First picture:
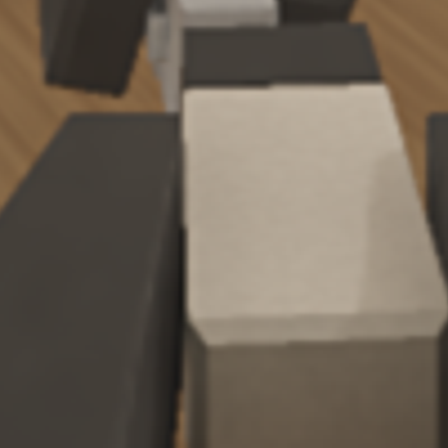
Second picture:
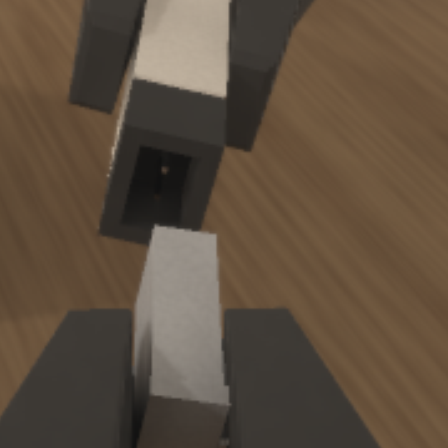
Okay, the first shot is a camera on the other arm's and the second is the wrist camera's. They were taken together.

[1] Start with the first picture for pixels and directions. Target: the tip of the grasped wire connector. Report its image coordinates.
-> [227, 87]

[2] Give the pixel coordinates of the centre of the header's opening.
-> [274, 153]

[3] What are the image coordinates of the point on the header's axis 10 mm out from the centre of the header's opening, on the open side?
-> [266, 93]

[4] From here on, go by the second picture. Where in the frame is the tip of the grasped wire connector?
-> [175, 267]

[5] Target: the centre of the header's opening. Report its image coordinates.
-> [159, 192]

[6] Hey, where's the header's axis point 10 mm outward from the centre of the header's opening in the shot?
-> [152, 251]

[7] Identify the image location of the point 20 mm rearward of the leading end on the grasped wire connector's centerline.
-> [176, 429]

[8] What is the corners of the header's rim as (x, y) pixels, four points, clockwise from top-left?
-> [140, 144], [201, 158], [178, 237], [119, 224]

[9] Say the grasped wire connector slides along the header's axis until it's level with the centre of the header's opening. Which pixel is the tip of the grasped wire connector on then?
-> [181, 197]

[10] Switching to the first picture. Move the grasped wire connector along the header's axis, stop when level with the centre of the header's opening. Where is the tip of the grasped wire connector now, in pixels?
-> [233, 156]

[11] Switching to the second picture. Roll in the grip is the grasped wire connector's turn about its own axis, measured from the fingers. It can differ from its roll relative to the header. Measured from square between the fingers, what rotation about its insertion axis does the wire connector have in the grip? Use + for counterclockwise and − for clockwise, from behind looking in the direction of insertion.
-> -11°

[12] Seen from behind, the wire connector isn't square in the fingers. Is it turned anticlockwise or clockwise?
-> clockwise

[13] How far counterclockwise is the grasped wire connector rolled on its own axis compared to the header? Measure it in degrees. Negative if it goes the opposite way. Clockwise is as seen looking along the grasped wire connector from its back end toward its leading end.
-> 2

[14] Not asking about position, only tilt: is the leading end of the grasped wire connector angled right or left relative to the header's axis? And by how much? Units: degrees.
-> left, 4 degrees

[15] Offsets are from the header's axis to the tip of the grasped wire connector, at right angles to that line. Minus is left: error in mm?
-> 2.6 mm

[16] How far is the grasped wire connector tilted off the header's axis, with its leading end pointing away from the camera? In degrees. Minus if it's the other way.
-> -1

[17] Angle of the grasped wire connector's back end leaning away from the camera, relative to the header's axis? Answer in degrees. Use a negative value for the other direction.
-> 1
